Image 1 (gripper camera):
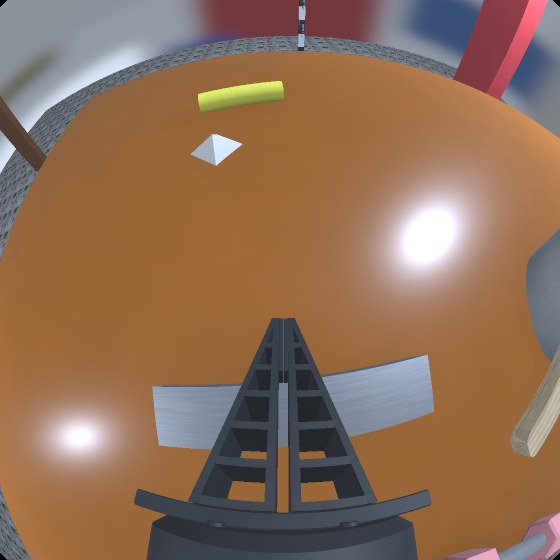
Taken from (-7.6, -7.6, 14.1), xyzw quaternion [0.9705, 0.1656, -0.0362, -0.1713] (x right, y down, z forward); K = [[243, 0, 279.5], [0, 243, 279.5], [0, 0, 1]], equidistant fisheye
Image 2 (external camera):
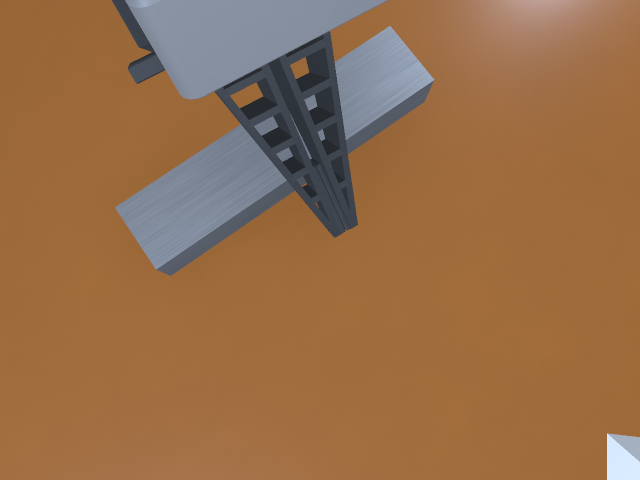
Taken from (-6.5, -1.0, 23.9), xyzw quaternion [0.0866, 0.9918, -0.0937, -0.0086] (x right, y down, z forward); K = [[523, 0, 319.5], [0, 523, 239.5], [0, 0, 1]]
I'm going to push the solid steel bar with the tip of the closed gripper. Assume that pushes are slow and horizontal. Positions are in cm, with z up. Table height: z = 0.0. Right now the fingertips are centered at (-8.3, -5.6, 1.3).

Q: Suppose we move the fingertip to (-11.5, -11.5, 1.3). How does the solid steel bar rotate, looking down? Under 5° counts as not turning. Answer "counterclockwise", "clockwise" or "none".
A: counterclockwise

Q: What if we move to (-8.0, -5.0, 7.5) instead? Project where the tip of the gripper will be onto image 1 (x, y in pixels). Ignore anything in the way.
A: (298, 273)

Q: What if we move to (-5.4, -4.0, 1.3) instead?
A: (343, 314)
